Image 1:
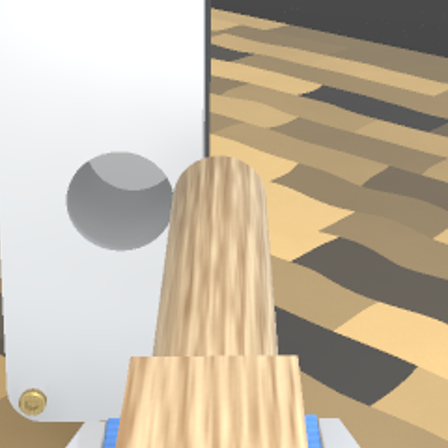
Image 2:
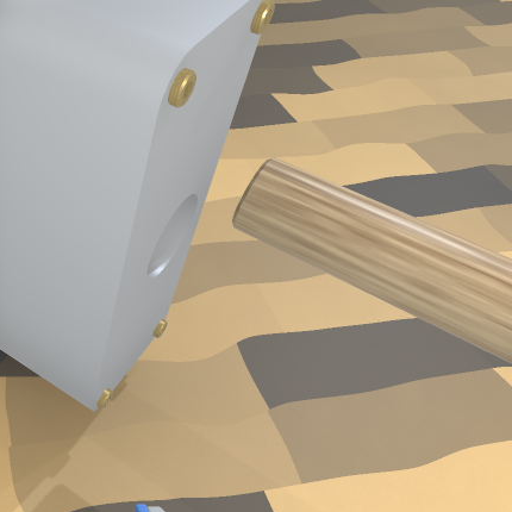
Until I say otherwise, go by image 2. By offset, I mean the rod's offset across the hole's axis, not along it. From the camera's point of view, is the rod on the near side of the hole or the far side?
The far side.

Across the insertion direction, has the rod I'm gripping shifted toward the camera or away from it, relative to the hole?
It has shifted away from the camera.

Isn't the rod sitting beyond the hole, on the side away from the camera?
Yes

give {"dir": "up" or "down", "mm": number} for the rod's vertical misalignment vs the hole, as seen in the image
{"dir": "up", "mm": 16.8}

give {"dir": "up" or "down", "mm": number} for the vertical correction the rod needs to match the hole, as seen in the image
{"dir": "down", "mm": 16.8}
